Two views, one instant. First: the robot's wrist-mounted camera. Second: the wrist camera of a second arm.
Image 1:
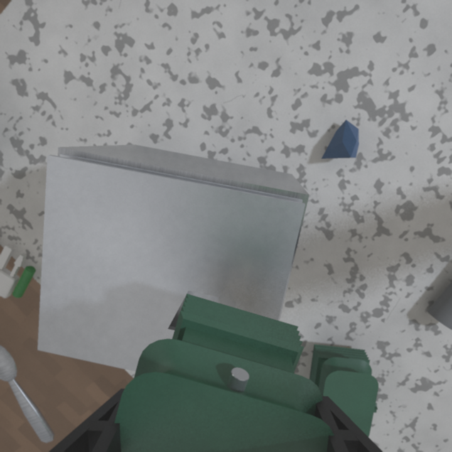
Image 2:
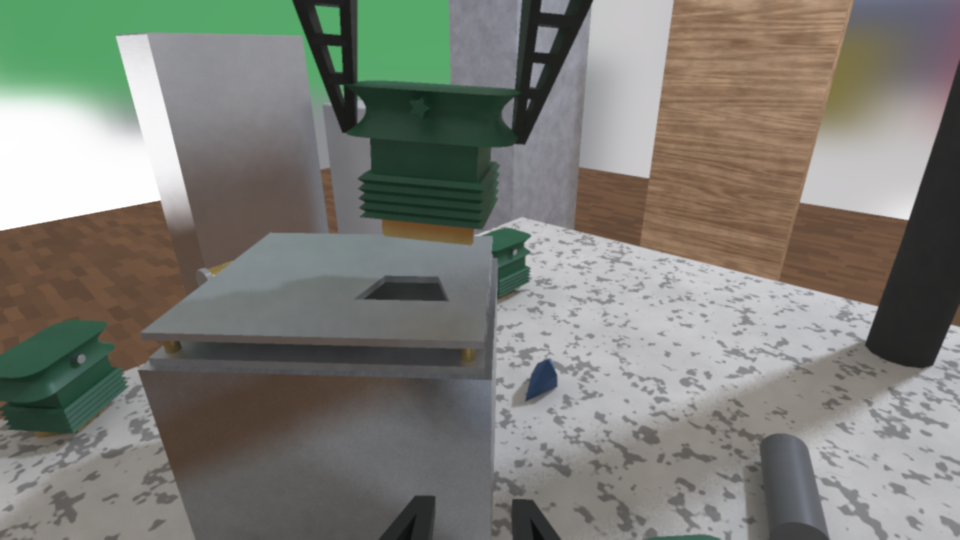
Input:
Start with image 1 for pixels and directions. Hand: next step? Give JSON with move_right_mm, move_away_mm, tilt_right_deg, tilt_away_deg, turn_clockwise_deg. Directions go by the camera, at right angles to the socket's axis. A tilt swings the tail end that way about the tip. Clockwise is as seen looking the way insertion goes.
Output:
{"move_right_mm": -11.2, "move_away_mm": 3.7, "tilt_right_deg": -3, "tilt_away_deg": 0, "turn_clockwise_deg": -7}
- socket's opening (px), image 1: (208, 316)
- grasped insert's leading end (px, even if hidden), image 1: (228, 340)
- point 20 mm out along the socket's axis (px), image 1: (201, 339)
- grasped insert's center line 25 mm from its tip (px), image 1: (225, 381)
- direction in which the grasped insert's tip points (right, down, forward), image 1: [0.04, -0.24, 0.97]
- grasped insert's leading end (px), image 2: (434, 232)
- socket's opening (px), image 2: (406, 287)
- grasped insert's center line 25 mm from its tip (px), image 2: (434, 167)
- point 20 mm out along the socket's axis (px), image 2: (403, 240)
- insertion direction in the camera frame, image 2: [0.00, 0.91, 0.41]
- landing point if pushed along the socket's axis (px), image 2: (436, 284)
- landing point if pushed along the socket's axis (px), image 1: (233, 315)

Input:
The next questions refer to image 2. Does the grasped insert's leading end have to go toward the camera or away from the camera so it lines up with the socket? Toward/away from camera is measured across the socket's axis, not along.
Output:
toward

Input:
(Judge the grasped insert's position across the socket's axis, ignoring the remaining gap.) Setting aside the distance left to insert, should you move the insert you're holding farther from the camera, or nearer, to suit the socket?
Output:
Nearer
